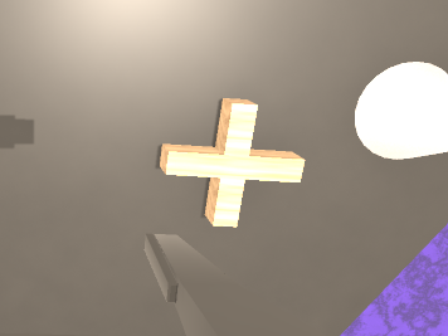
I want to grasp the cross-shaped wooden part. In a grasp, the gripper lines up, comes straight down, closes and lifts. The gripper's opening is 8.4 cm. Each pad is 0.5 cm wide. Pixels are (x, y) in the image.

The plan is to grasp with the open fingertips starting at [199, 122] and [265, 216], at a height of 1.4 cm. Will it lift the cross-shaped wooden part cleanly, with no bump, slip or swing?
Yes
